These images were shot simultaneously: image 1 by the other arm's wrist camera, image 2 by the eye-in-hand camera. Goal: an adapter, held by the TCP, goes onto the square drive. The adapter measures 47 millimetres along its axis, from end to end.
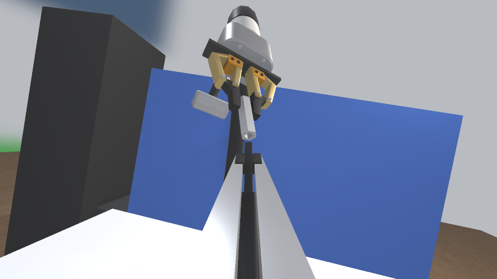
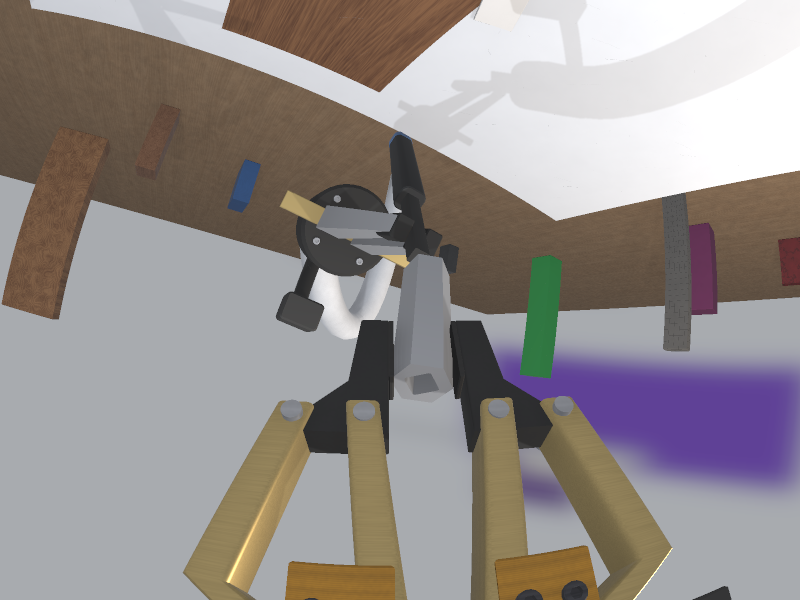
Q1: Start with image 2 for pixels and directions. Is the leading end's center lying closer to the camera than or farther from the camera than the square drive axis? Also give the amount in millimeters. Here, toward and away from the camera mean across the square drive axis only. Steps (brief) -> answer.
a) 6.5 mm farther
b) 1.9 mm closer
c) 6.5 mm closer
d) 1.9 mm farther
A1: Image 2: leading end at [426, 272], square drive at [418, 257]
Image 1: leading end at [248, 135], square drive at [248, 144]
Let g be the gap along the axis, d the offset away from image 2's camera, and s the offset to the right in image 2
s ≈ 2.0 mm
In image 2 it looks 5.0 mm out along the axis: 0.56 g + 0.83 d - 0.01 s = 5.0
In image 1 it looks 7.6 mm out along the axis: 0.79 g + 0.46 d - 0.41 s = 7.6
Solving: g = 11.8 mm, d = -1.9 mm
Answer: b
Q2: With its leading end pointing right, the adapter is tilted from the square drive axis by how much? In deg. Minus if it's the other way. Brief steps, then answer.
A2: Leading end at [426, 272]
30 mm back along its center line: [424, 334]
If it were straight, that would be at [437, 336]
The difference has a component of 12.8 px left
At about 3.7 px/mm, that's 12.8 / 3.7 = 3.5 mm
Its tail end leans asin(3.5 / 30) = 7° that way, so its leading end points right
Answer: 7
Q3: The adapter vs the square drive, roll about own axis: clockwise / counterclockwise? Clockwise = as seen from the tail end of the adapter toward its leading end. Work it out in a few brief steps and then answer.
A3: Across its leading end, its midline runs from [407, 277] to [445, 266]
Matched to the square drive, that would run from [415, 285] to [438, 258]
So it's rolled about 36° clockwise
Answer: Clockwise
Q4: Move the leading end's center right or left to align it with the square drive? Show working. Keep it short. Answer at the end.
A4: Leading end at [426, 272], square drive at [418, 257]
Gap along the axis ≈ 11.7 mm
Pushed straight on, it lands at [423, 252]
Its miss has a component of 5.7 px right
Scale that way ≈ 2.82 px/mm
Offset = 5.7 / 2.82 = 2.0 mm
Answer: Left
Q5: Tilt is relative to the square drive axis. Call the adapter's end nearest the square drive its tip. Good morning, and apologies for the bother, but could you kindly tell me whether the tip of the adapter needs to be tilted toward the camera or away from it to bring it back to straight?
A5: Toward
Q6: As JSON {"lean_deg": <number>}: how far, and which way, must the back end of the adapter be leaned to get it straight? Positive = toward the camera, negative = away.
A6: {"lean_deg": -2}
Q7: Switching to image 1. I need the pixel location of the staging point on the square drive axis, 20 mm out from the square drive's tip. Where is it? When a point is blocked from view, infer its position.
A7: [248, 127]
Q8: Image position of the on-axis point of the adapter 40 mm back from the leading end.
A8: [244, 105]
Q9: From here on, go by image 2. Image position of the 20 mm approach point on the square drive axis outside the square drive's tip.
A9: [423, 292]
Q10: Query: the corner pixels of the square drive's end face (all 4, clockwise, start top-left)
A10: [416, 247], [430, 255], [420, 267], [406, 260]
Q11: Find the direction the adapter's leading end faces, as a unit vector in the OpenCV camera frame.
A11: [0.08, -0.62, 0.78]
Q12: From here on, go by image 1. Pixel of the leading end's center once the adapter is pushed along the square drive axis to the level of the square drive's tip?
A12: [248, 145]
